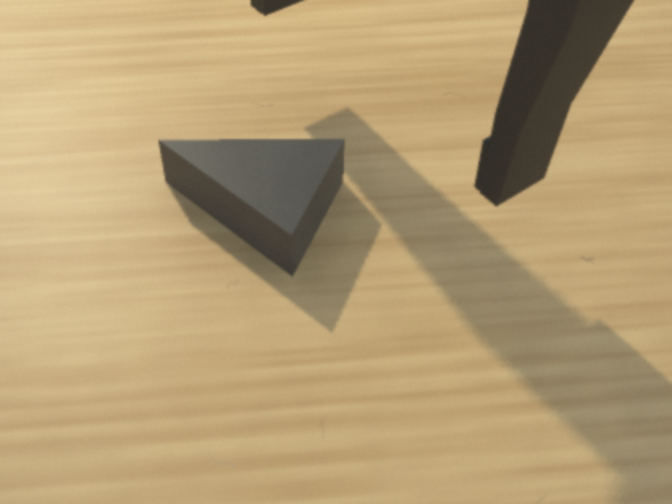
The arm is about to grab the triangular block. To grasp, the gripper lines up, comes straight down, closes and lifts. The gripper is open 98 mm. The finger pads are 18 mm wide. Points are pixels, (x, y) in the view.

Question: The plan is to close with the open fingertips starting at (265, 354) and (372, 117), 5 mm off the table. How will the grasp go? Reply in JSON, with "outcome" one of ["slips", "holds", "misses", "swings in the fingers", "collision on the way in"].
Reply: {"outcome": "holds"}
